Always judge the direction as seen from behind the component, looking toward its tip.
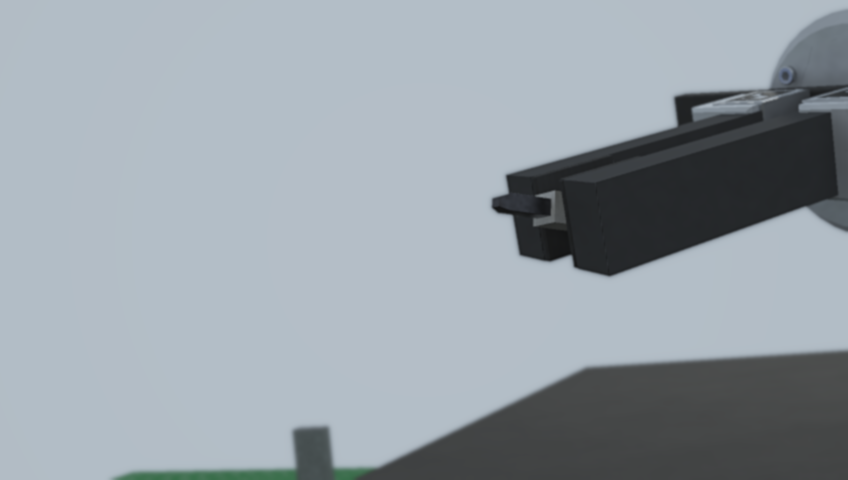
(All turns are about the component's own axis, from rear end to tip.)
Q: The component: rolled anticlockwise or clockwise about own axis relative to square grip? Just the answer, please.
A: clockwise
